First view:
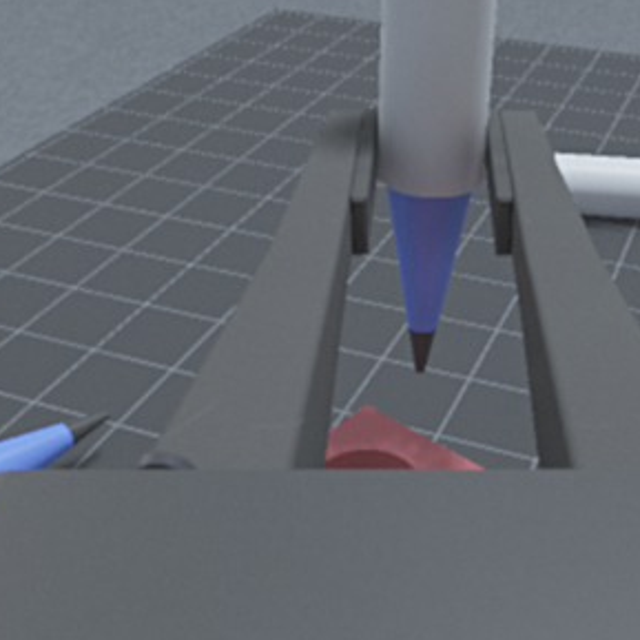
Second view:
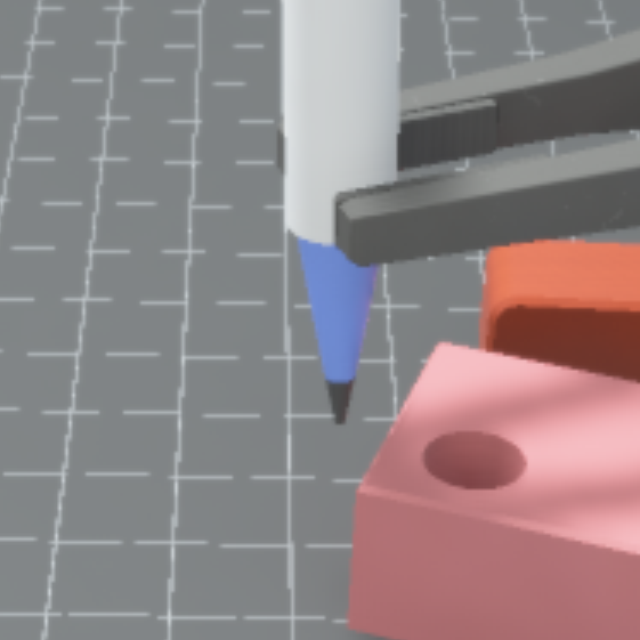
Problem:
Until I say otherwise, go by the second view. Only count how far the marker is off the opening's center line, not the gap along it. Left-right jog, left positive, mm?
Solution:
-22 mm
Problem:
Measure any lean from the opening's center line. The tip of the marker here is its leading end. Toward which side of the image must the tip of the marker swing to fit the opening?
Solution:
Left
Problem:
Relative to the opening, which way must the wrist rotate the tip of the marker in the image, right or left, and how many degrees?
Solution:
Left, 3 degrees
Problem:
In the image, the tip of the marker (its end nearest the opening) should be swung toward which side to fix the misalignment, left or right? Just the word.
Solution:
left
